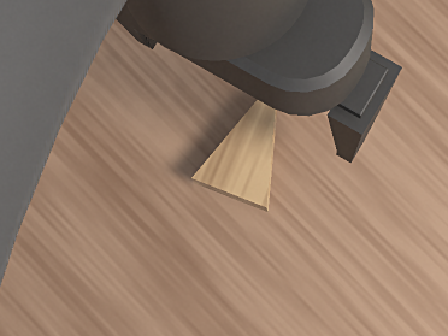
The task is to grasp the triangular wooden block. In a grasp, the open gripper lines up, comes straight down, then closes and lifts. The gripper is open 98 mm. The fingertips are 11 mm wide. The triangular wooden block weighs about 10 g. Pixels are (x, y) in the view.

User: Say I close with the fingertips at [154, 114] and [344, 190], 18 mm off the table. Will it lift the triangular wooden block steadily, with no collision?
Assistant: No.
